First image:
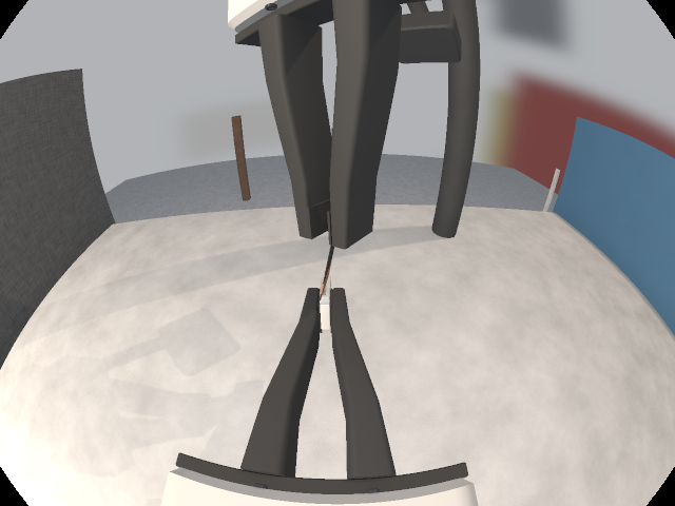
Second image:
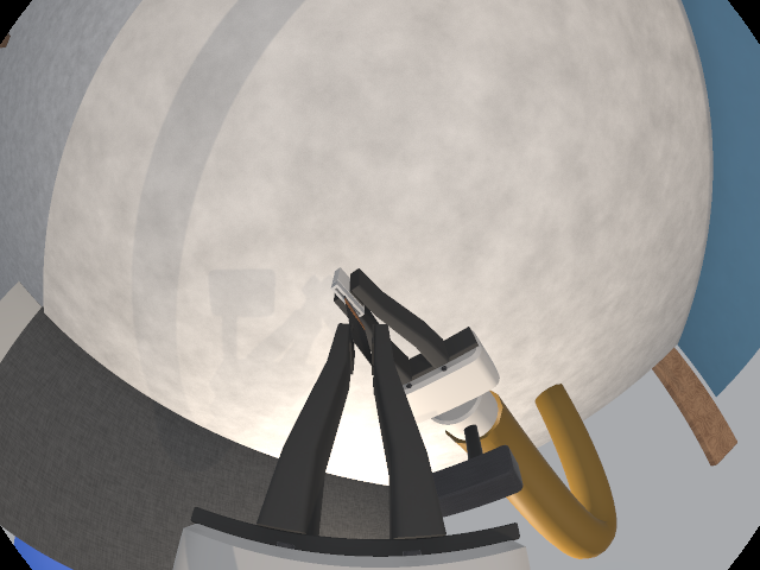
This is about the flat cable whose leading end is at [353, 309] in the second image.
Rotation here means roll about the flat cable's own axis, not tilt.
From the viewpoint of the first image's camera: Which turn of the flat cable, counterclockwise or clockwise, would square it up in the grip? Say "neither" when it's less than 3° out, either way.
Clockwise
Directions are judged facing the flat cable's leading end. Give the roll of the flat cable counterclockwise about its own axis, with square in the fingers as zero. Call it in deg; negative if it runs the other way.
-29.0
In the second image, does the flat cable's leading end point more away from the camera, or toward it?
Away
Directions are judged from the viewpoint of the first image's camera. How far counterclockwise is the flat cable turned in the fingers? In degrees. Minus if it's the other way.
29.0
